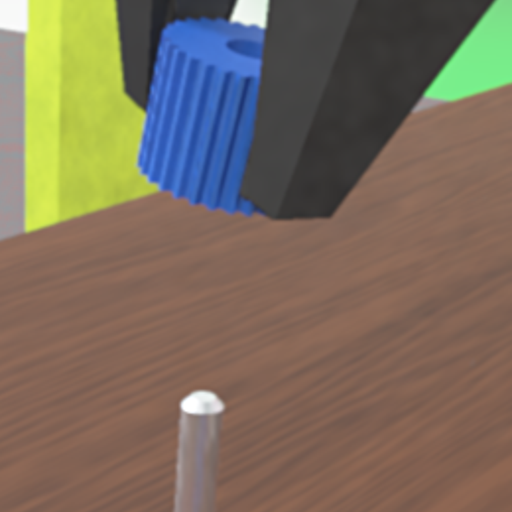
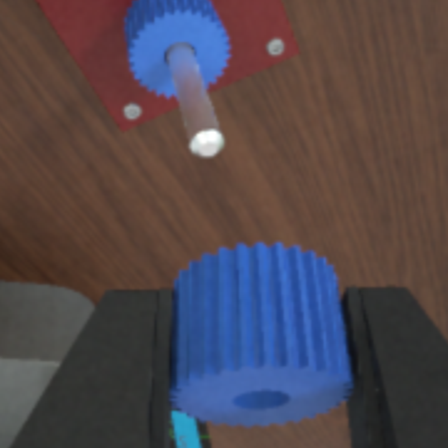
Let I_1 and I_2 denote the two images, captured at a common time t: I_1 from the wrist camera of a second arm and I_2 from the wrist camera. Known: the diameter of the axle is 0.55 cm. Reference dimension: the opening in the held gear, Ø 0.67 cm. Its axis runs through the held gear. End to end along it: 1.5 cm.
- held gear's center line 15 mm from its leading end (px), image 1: (253, 52)
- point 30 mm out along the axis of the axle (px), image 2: (254, 298)
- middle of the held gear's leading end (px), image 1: (223, 178)
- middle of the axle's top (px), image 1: (203, 396)
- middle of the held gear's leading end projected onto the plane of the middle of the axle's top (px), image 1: (206, 393)
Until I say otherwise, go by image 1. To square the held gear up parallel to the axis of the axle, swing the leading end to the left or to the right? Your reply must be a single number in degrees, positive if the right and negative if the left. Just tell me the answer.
+9.2
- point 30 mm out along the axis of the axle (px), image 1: (220, 164)
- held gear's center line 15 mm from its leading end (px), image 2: (261, 397)
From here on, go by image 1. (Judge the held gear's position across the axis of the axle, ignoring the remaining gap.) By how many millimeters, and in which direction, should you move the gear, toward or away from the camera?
1.1 mm toward the camera
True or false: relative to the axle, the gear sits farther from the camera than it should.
True
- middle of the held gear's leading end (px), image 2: (255, 289)
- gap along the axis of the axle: 28.1 mm
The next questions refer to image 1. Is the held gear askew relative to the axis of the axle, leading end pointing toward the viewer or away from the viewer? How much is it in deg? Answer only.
away, 6.8 degrees
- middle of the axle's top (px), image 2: (208, 148)
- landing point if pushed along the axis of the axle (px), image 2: (212, 152)
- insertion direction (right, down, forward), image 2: [-0.18, -0.63, 0.76]
